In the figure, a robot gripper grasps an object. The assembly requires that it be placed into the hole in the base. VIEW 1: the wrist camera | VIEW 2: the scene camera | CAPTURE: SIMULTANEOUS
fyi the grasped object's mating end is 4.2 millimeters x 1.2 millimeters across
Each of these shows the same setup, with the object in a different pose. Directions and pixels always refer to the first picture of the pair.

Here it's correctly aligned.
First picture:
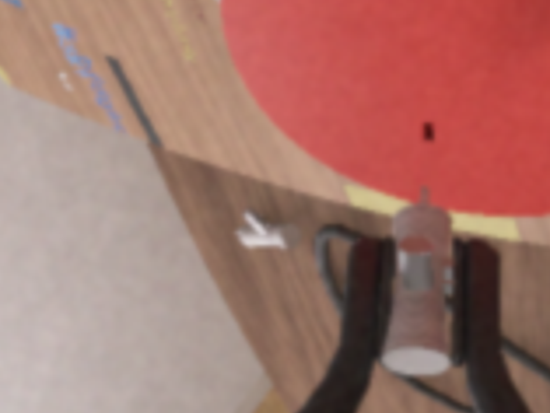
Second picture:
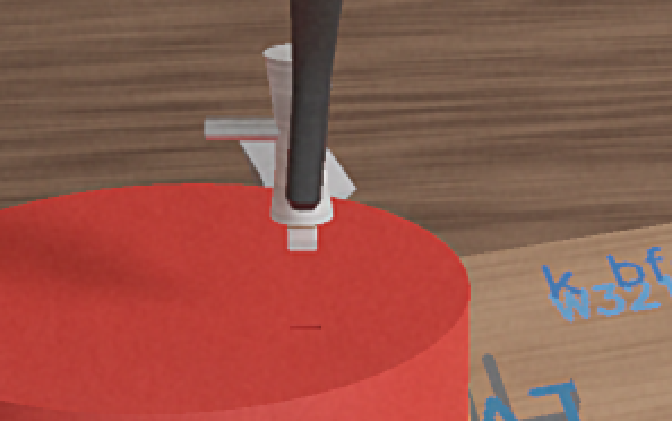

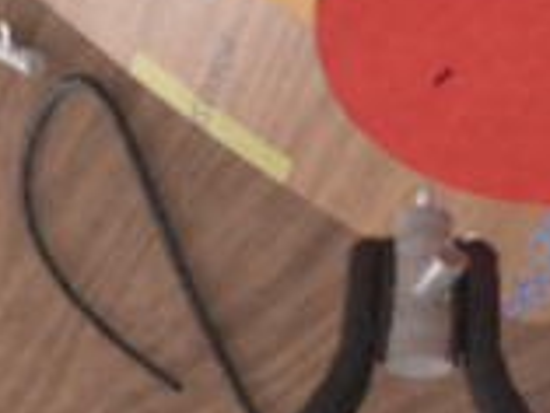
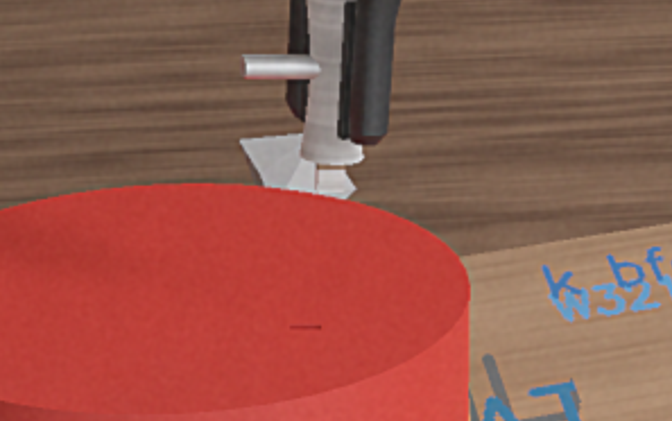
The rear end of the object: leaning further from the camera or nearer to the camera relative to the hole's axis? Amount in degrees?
Further, 4°

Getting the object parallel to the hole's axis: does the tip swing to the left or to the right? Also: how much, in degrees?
0°
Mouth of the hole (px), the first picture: (443, 77)

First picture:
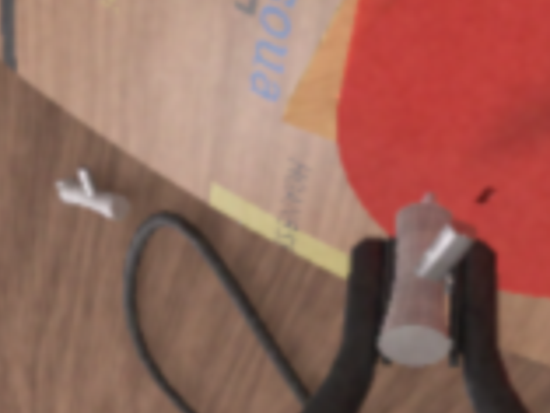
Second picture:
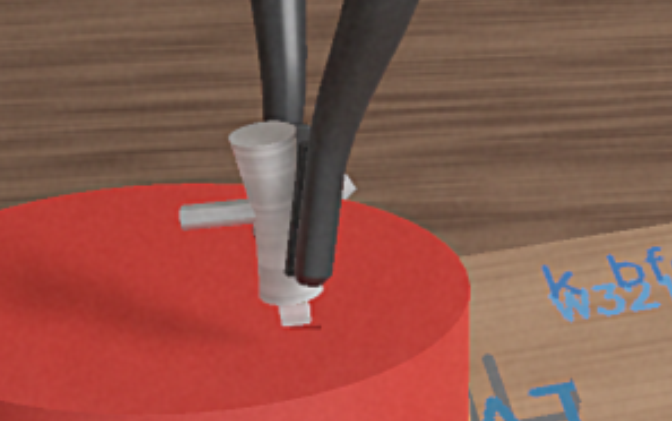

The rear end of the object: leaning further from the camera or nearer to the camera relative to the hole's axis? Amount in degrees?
Nearer, 8°

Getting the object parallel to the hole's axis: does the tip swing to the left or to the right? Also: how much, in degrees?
Left, 1°
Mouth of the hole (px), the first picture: (485, 195)

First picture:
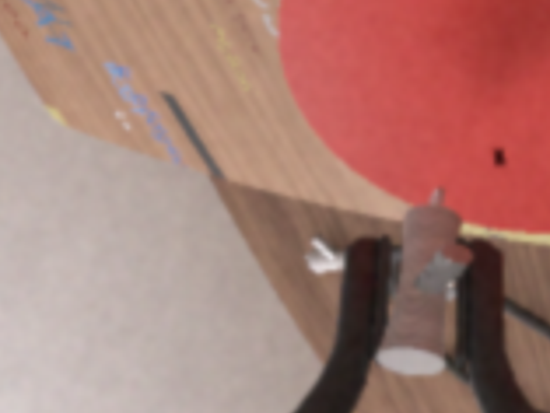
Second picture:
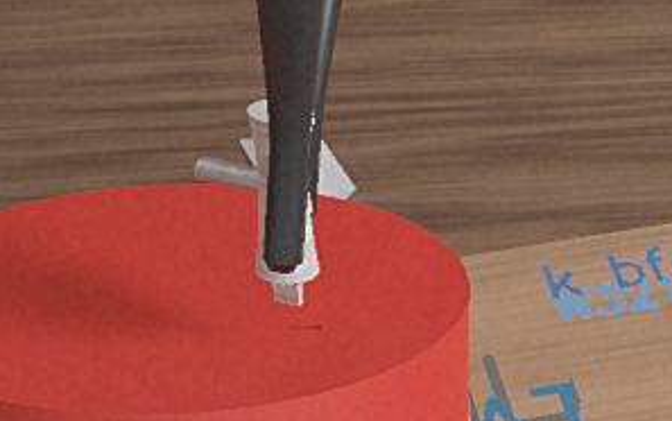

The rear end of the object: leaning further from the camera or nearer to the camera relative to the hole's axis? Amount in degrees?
Further, 1°

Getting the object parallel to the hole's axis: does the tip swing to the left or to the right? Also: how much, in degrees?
Left, 5°
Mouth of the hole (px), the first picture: (499, 157)

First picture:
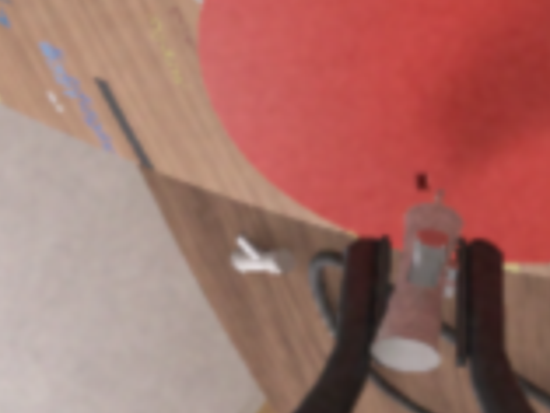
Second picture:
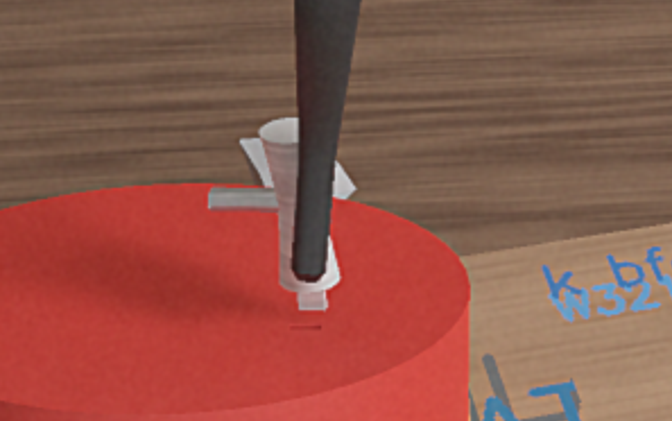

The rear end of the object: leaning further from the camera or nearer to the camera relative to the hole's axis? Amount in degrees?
Nearer, 4°

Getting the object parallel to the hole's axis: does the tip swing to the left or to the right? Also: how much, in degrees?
Left, 7°
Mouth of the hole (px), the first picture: (422, 182)

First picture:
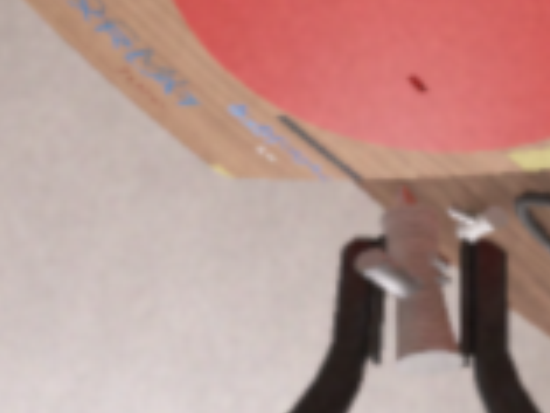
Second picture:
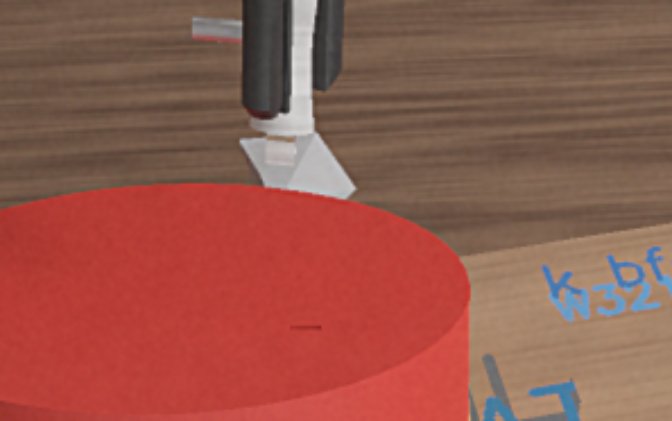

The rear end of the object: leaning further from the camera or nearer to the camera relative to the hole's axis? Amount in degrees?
Further, 1°

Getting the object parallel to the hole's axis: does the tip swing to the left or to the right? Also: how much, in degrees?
Right, 8°
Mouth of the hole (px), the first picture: (417, 84)
